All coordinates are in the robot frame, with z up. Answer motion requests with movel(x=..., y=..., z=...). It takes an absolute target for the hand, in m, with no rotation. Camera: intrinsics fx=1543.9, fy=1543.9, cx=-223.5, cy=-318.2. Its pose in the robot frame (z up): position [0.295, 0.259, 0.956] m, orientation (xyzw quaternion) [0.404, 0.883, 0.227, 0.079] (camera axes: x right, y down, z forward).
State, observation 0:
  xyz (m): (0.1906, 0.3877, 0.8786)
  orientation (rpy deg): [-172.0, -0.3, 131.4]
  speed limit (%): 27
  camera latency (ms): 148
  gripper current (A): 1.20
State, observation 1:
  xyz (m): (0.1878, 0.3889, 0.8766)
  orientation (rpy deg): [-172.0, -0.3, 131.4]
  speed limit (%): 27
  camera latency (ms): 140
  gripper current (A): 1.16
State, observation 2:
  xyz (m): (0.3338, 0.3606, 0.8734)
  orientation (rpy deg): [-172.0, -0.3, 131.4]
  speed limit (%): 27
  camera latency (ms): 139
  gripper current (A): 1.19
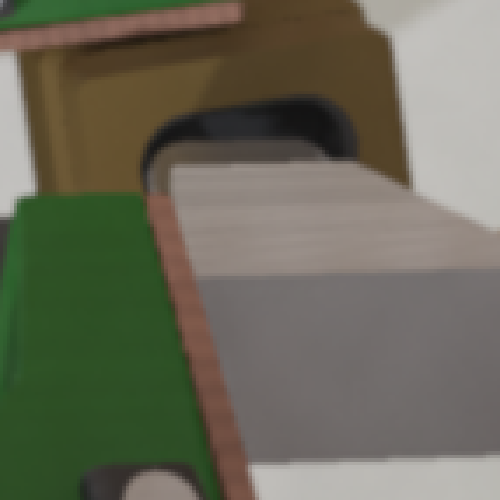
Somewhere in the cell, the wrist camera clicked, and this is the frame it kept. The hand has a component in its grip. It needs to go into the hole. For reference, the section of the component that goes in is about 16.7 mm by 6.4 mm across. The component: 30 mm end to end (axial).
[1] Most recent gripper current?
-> 1.19 A
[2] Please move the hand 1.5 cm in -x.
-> movel(x=0.3188, y=0.3606, z=0.8734)
